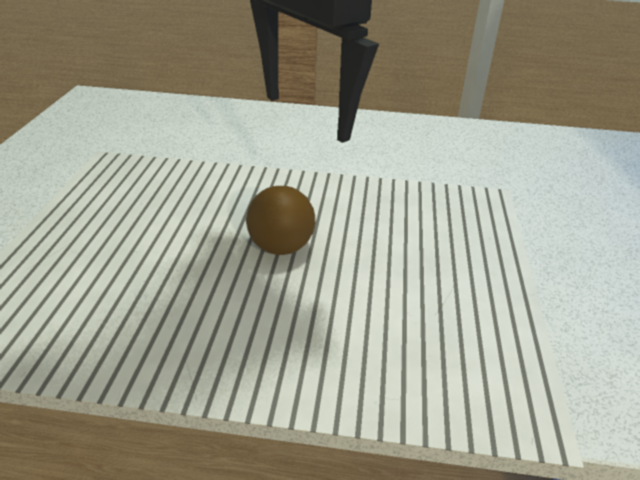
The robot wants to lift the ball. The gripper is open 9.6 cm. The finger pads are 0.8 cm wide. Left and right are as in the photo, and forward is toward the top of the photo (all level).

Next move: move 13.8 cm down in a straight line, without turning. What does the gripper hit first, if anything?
The ball
